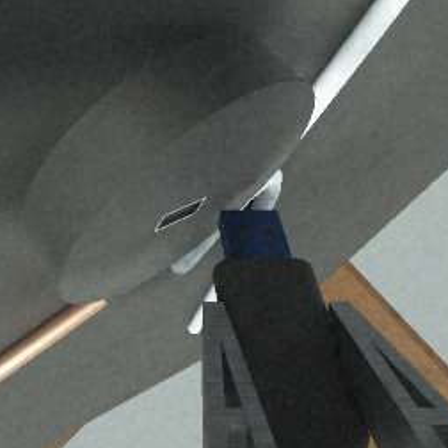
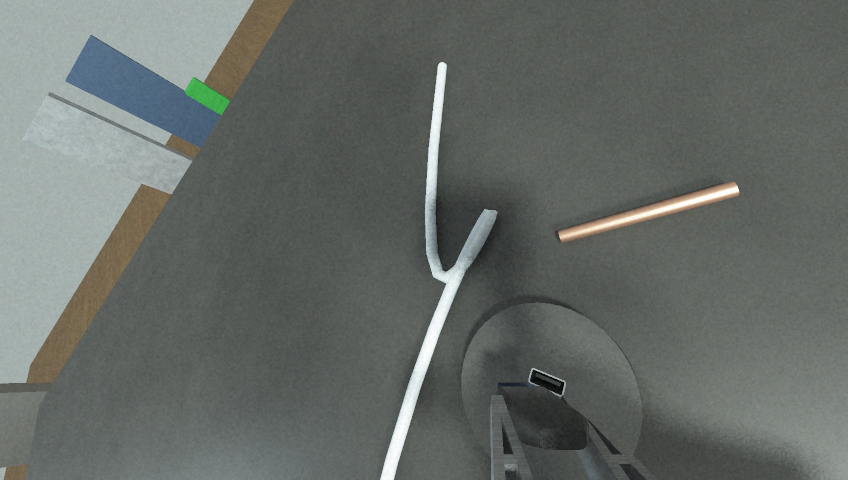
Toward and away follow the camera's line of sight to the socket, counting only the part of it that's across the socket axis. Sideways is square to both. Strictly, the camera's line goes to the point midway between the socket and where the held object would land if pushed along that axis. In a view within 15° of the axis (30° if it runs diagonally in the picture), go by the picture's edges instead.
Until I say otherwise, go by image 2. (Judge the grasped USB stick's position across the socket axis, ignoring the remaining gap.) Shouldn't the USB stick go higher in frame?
Yes

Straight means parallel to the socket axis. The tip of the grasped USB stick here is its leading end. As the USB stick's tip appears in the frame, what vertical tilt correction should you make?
Tip tilted down

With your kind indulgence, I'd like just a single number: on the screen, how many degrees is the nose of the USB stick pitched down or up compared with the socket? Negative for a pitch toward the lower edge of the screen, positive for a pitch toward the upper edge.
+15.2°

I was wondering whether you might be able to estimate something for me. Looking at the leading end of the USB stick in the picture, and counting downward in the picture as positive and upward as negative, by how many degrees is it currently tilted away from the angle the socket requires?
-15.2°

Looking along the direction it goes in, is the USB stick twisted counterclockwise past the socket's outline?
Yes.

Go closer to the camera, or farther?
Closer.

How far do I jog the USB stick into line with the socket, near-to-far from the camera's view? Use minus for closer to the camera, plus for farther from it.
-10.8 mm

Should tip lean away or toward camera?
toward

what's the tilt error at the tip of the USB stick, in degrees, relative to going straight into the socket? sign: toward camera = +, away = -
-31.1°

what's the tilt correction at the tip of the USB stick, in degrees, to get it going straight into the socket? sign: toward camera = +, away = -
+31.1°
